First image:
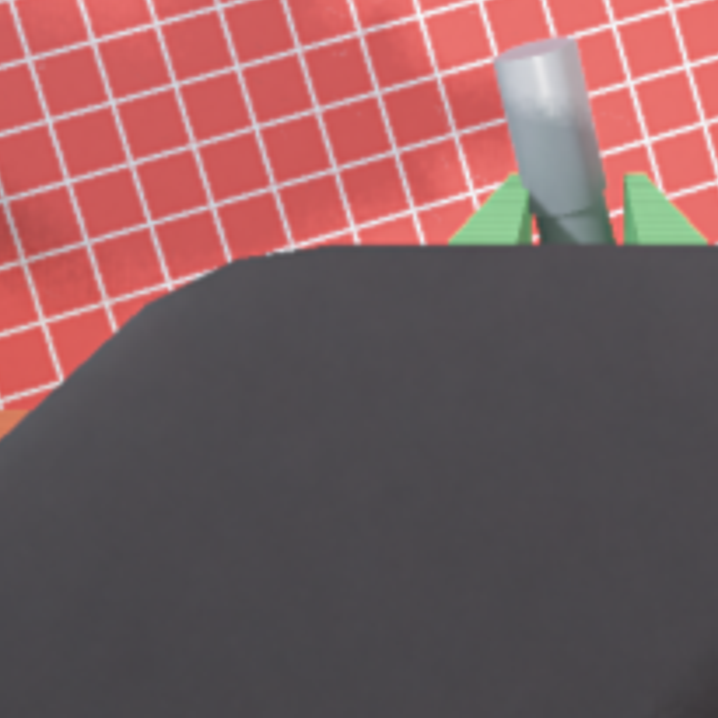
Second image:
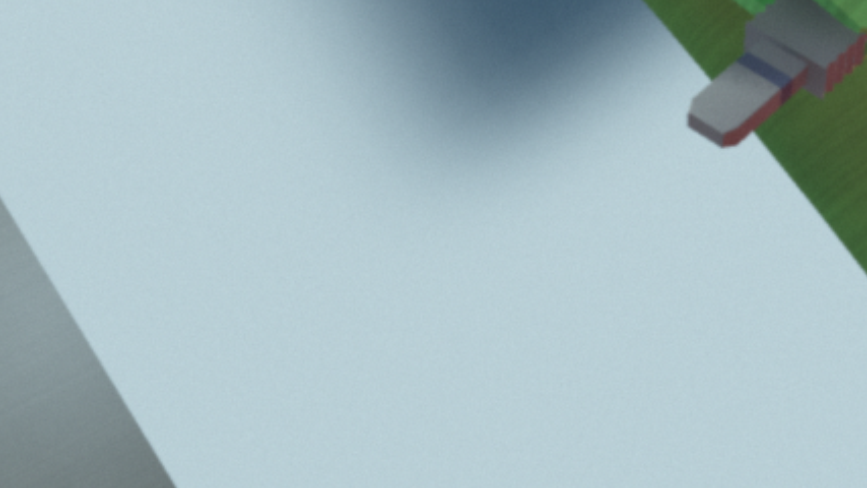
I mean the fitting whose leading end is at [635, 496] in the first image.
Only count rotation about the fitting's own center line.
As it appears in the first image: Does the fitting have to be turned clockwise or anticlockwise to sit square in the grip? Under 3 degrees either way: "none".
Anticlockwise
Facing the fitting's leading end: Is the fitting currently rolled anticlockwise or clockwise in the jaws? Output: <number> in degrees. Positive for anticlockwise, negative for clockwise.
18
